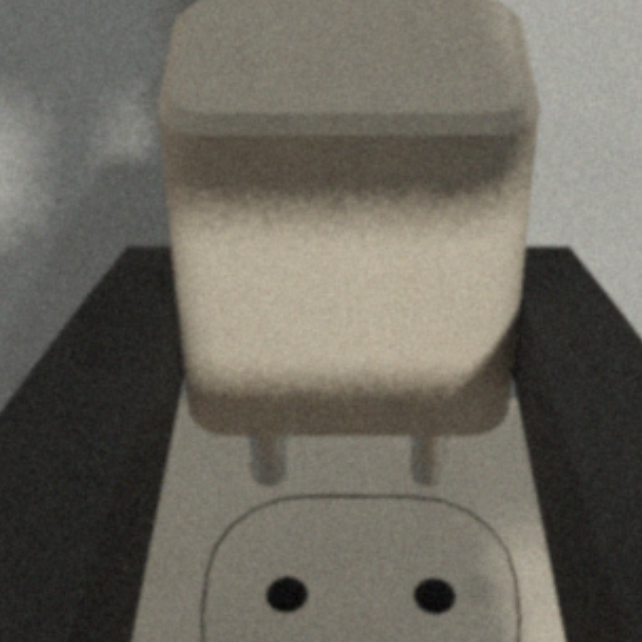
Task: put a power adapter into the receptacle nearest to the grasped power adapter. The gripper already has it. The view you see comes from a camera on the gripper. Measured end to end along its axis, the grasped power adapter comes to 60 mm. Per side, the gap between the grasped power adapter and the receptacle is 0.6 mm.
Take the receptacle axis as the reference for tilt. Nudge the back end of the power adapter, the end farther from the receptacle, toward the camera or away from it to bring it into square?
Away from it

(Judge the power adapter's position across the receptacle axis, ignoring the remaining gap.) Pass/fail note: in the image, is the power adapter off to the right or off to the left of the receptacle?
Off to the left

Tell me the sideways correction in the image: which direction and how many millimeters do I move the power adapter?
Right, 2 mm
